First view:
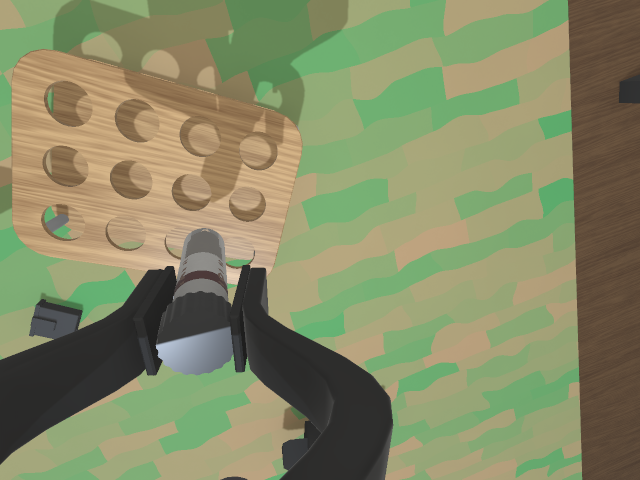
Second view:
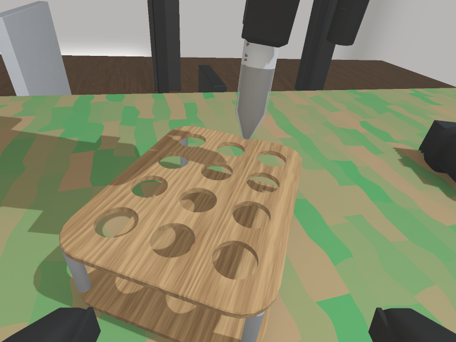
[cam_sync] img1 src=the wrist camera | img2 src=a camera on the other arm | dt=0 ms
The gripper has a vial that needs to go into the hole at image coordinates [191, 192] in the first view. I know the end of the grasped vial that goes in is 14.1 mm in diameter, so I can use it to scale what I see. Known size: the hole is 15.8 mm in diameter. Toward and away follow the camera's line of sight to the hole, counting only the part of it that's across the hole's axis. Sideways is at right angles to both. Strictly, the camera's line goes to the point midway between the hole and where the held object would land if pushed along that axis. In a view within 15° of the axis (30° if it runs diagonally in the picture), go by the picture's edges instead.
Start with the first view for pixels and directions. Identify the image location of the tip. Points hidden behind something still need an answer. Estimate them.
[205, 233]
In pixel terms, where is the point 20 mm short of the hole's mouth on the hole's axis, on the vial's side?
[183, 205]
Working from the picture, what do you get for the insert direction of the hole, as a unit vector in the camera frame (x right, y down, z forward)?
[-0.18, -0.36, 0.92]
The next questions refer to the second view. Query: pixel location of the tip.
[246, 139]
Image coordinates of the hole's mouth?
[216, 170]
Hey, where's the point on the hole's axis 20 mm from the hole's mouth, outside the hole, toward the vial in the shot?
[219, 134]
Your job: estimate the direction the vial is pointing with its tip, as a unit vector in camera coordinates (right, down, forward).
[-0.12, 0.86, 0.50]
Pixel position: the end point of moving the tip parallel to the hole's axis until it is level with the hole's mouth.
[242, 166]
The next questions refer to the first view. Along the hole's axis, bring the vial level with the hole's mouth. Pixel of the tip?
[209, 221]
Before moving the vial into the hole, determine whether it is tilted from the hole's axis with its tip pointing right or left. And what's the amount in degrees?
left, 5°
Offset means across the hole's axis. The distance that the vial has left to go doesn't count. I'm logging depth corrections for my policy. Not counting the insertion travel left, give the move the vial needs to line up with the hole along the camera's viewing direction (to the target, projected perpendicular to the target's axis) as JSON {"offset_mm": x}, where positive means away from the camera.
{"offset_mm": -8.3}
